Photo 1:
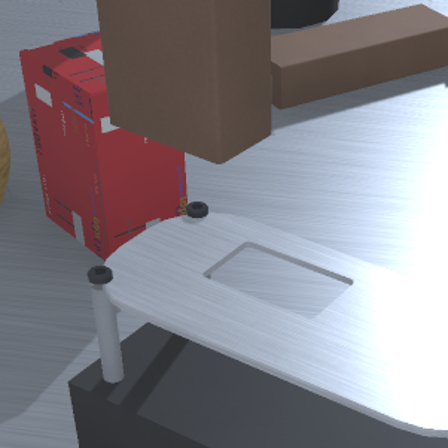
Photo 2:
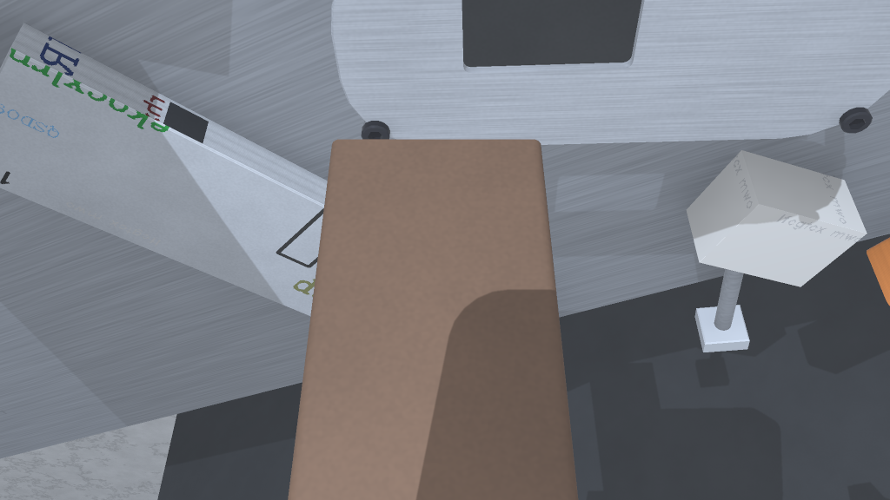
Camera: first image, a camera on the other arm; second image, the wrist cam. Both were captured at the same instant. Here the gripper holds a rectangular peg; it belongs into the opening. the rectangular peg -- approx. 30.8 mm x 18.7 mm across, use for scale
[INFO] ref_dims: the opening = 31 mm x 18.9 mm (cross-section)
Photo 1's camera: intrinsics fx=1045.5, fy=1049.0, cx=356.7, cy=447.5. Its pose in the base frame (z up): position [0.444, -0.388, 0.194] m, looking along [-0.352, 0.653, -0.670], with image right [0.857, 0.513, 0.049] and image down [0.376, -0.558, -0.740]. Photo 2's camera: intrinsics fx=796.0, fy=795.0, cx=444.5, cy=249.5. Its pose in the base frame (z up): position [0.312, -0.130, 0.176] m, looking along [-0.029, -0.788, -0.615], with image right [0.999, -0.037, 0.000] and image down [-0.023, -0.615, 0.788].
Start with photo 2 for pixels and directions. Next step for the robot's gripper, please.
Twist the rectangular peg 2.1° counterclockwise, as seen from its rear end. Move the rectangular peg 20.2 mm right and 2.7 mm to the near side. Then guide it straight in.
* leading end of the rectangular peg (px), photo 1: x=190, y=128
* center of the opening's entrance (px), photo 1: x=278, y=278
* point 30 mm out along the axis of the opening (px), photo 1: x=278, y=158
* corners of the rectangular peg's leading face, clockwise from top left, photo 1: x=107, y=123, x=164, y=94, x=274, y=133, x=219, y=165
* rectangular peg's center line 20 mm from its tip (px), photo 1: x=185, y=35
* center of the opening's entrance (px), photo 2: x=550, y=28
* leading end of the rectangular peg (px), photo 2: x=436, y=182
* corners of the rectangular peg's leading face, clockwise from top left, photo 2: x=330, y=139, x=542, y=139, x=531, y=221, x=343, y=221
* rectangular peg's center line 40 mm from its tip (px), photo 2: x=434, y=419
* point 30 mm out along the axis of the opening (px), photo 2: x=567, y=149
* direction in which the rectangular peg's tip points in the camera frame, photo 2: [0.00, -0.79, 0.62]
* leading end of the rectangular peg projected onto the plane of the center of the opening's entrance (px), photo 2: x=438, y=49
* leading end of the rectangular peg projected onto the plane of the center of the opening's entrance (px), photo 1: x=198, y=258
